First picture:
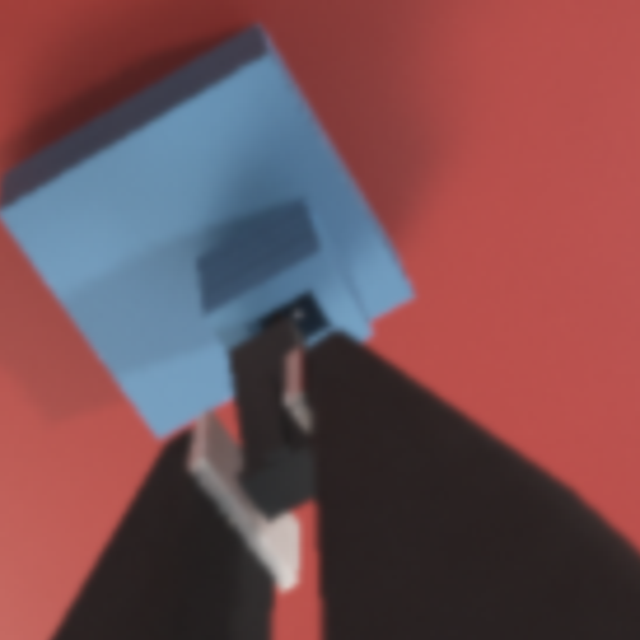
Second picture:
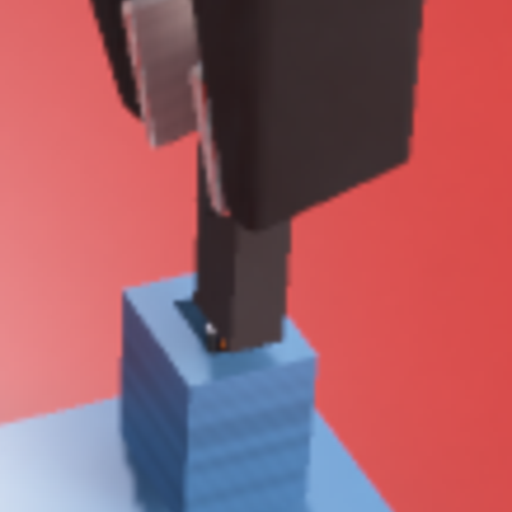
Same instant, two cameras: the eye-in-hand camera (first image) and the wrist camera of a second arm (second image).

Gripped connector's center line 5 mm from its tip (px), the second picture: [240, 277]

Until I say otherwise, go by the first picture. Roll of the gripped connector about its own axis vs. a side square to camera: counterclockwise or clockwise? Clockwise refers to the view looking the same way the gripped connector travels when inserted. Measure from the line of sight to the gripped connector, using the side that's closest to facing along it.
Counterclockwise
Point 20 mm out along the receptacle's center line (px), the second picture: [227, 128]
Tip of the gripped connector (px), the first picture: [268, 349]
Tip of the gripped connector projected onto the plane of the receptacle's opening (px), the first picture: [267, 341]
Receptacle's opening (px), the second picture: [218, 322]
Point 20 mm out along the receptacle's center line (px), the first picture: [310, 411]

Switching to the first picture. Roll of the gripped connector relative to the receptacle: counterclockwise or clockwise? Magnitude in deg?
0°
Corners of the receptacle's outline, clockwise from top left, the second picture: [171, 302], [226, 289], [265, 342], [210, 355]

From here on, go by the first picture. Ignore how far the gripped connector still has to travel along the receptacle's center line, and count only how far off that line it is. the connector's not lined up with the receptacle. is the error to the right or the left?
to the left
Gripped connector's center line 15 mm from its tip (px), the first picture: [281, 414]
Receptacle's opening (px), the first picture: [289, 325]
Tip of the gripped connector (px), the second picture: [237, 323]
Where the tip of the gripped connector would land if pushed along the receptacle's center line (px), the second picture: [236, 340]
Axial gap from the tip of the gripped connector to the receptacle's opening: 2 mm

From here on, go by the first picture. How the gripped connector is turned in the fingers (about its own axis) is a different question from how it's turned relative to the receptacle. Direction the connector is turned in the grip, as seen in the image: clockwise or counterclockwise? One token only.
clockwise

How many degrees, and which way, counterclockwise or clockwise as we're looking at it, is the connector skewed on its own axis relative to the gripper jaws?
6 degrees clockwise
